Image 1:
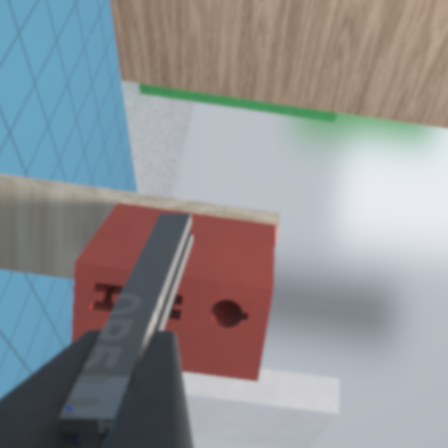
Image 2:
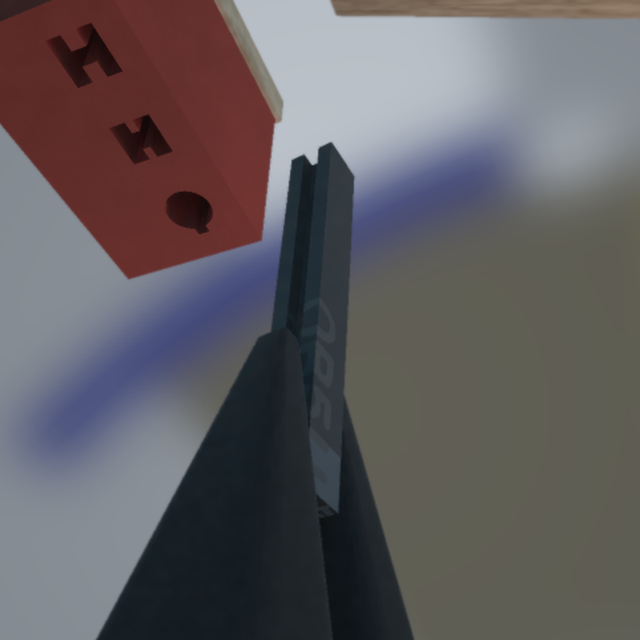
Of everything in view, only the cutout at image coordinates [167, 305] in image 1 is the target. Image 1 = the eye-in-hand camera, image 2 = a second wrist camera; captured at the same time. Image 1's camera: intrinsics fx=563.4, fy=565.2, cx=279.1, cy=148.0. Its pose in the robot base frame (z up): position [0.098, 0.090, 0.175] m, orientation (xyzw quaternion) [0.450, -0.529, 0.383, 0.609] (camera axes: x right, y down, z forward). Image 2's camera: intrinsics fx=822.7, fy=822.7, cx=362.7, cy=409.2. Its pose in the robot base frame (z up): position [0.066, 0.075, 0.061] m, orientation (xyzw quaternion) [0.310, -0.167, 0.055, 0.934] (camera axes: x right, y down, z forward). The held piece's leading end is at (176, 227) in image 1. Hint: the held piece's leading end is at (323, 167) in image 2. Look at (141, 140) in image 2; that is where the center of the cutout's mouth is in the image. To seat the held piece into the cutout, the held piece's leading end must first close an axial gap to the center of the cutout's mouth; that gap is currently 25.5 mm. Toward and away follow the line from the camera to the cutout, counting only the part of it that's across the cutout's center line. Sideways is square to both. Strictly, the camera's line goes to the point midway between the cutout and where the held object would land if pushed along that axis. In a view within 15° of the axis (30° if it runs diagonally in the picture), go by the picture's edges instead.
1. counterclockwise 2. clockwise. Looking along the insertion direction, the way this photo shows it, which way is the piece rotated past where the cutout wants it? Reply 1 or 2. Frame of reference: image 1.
1
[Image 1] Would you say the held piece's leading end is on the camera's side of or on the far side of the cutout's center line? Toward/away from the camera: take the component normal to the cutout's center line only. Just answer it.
Camera's side
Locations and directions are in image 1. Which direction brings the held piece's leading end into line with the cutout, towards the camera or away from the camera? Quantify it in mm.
43.9 mm away
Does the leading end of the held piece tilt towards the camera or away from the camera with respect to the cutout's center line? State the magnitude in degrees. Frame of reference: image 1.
1 degree towards
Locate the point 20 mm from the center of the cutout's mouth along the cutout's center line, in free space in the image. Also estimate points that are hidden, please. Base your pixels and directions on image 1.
(154, 340)
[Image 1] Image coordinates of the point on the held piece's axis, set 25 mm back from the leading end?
(157, 272)
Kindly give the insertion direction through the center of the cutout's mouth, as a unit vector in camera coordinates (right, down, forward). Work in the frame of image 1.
[0.01, -0.30, 0.95]
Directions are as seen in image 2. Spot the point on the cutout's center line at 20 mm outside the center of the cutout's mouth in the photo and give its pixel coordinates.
(125, 196)
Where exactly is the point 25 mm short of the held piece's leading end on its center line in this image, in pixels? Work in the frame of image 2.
(315, 255)
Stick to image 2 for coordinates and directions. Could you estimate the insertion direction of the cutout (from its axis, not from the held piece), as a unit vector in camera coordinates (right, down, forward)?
[0.00, -0.80, 0.60]
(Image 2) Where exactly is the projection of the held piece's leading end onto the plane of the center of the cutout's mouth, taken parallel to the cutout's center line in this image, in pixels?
(326, 94)
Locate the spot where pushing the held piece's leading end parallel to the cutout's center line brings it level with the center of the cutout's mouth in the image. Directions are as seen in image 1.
(190, 194)
